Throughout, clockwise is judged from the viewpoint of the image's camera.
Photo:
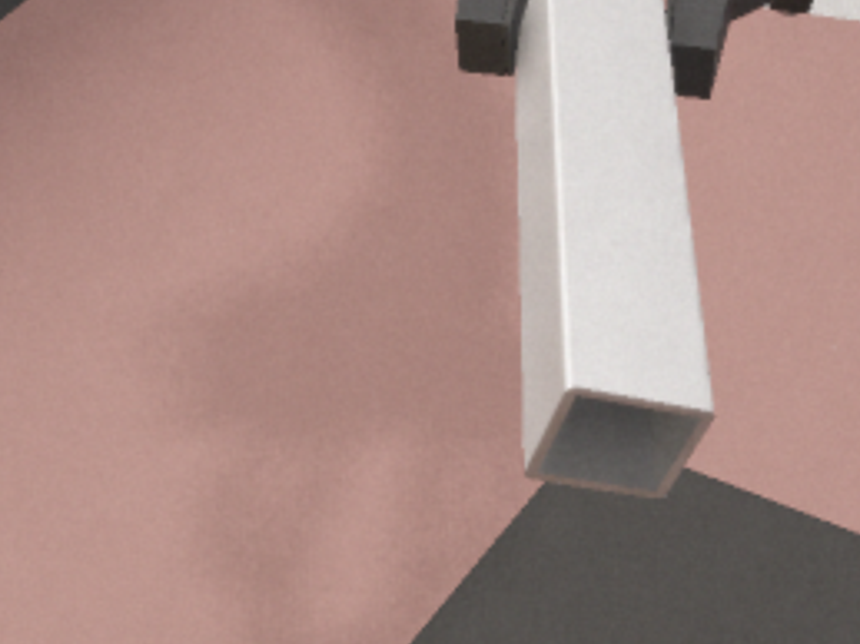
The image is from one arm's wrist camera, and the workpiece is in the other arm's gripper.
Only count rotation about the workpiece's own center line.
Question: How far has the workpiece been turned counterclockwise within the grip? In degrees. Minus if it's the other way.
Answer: -18
